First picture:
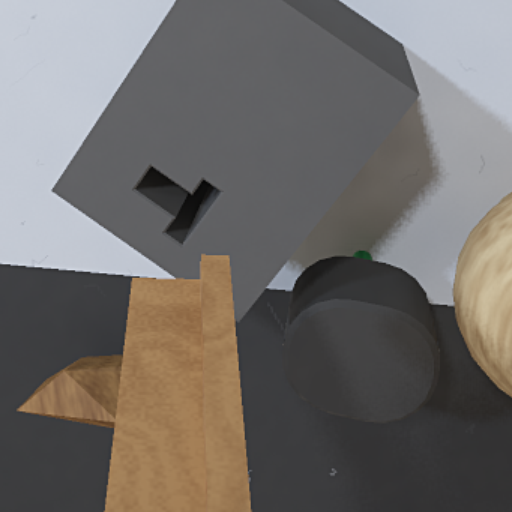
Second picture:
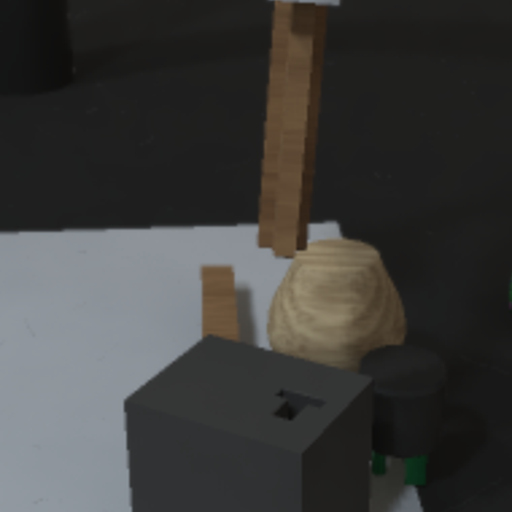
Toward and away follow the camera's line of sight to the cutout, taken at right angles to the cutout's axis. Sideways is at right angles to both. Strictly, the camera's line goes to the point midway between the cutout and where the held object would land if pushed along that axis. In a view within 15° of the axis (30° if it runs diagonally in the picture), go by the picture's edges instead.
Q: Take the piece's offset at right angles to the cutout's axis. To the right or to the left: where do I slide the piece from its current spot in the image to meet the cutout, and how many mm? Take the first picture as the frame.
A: To the left, 7.7 mm

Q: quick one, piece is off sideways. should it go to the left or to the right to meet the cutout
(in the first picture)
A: to the left

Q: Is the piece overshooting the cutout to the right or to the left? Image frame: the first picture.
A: right

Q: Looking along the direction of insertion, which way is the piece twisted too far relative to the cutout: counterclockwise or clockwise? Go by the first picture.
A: counterclockwise

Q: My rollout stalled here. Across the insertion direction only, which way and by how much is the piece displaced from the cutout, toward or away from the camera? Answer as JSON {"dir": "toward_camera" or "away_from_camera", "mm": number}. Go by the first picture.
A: {"dir": "toward_camera", "mm": 5.5}

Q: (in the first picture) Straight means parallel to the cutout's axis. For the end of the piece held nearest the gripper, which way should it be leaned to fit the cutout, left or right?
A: left

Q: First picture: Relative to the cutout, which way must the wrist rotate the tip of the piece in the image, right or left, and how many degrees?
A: Right, 11 degrees
